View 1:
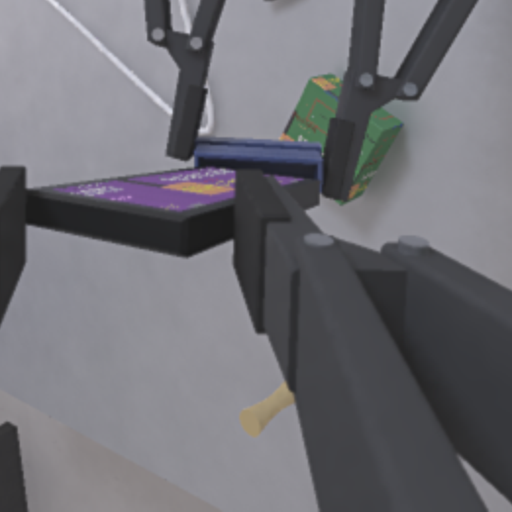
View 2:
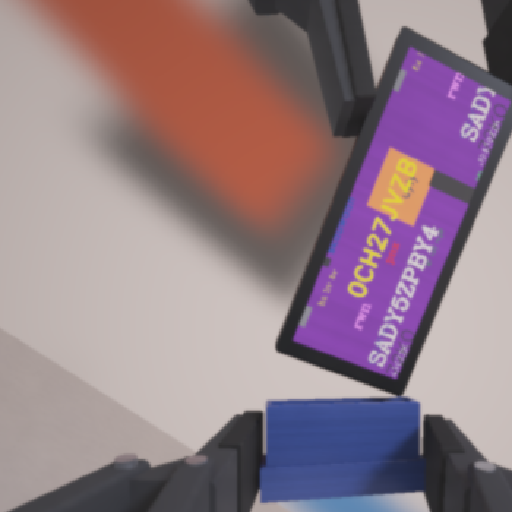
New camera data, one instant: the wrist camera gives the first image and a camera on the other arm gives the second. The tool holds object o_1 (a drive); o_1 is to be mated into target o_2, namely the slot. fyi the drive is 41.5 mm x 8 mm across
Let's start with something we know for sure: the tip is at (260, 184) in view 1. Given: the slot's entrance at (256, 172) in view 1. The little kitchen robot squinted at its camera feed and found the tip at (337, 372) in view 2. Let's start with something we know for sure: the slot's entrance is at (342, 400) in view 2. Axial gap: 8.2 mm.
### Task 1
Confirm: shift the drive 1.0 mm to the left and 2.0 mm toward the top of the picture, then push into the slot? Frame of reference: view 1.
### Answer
No. Tilt the drive's tail end 21° to the right and 8° toward the bottom of the picture, pivoting on its tip. Then make that move, and push it straight in.

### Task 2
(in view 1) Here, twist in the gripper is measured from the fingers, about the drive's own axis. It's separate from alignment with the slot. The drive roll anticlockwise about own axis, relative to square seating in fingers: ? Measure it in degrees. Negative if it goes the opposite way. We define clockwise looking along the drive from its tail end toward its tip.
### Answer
-3
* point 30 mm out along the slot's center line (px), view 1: (257, 194)
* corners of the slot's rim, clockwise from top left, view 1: (198, 157), (318, 164), (317, 188), (197, 180)
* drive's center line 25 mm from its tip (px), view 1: (232, 190)
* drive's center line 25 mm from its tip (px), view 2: (368, 296)
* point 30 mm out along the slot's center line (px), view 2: (342, 301)
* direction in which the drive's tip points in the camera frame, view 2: [-0.37, 0.93, 0.05]
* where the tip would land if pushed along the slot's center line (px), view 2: (337, 400)
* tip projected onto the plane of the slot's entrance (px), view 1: (259, 178)

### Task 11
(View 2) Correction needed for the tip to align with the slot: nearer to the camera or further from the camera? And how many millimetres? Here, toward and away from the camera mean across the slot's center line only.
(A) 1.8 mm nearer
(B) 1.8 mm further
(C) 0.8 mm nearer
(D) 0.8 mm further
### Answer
A

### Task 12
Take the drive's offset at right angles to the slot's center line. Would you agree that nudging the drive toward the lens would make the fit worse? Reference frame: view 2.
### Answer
No
